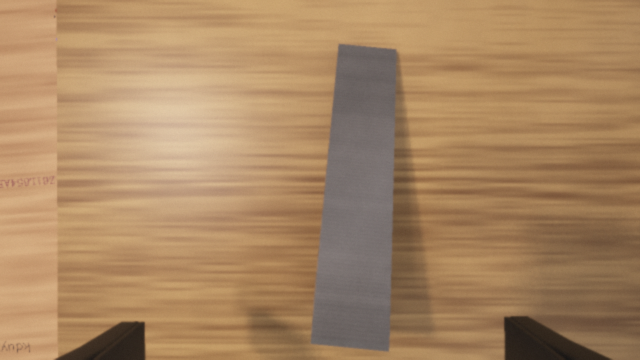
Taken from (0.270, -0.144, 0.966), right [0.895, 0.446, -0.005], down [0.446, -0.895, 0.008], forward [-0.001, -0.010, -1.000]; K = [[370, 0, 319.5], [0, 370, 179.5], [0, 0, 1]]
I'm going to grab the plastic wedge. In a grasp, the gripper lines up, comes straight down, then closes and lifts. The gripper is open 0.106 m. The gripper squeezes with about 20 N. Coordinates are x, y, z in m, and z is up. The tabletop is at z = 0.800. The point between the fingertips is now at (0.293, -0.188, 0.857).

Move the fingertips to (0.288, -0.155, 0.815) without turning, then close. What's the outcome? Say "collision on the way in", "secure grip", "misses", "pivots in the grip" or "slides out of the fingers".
secure grip
